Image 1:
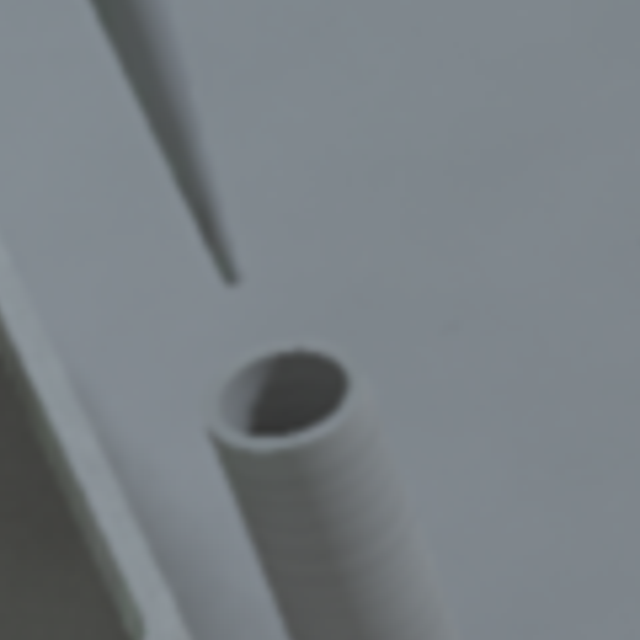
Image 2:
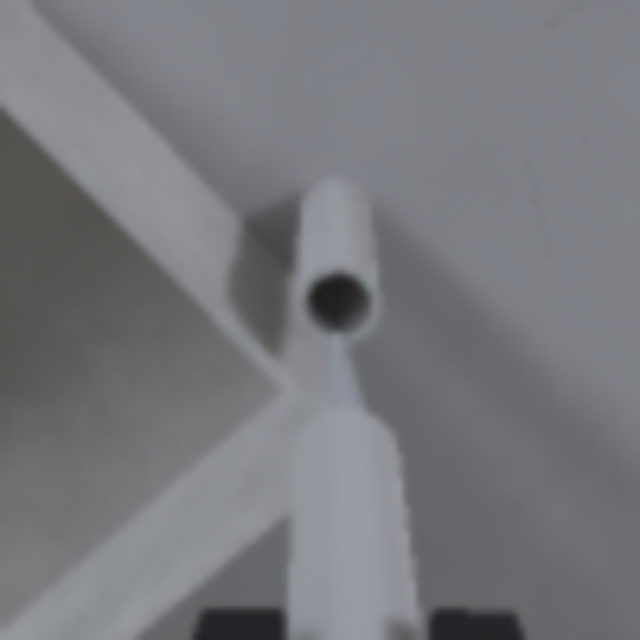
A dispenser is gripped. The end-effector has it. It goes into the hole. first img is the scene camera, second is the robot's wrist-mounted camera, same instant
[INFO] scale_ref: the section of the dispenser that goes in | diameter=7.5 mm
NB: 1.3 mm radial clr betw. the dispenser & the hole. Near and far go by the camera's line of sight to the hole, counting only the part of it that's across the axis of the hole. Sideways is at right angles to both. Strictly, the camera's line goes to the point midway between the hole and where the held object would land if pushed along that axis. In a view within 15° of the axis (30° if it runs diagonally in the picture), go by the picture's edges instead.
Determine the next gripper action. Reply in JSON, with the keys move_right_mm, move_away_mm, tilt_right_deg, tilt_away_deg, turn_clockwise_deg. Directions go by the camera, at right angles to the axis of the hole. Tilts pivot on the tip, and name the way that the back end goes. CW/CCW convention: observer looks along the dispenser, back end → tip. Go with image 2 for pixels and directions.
{"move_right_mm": 0.1, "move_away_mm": -0.8, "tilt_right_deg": 0, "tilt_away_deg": 0, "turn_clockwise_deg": 0}
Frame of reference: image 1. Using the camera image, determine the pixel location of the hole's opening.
(283, 394)
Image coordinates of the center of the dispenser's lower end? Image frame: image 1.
(233, 279)
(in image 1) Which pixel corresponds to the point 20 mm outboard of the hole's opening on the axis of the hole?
(209, 195)
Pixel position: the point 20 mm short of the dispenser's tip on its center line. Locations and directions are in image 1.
(156, 72)
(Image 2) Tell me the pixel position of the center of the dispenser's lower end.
(338, 336)
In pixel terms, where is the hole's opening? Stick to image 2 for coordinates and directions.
(338, 305)
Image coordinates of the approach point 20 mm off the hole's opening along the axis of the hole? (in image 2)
(339, 348)
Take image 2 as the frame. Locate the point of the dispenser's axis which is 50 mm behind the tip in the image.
(346, 477)
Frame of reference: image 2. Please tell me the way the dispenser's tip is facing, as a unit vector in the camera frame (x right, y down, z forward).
[-0.01, -0.53, 0.85]
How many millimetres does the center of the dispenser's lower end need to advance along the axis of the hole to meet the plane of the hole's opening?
12 mm
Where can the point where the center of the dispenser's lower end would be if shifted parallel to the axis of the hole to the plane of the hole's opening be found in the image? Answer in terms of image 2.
(338, 310)
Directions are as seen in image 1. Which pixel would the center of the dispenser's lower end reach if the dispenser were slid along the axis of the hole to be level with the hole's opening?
(278, 400)
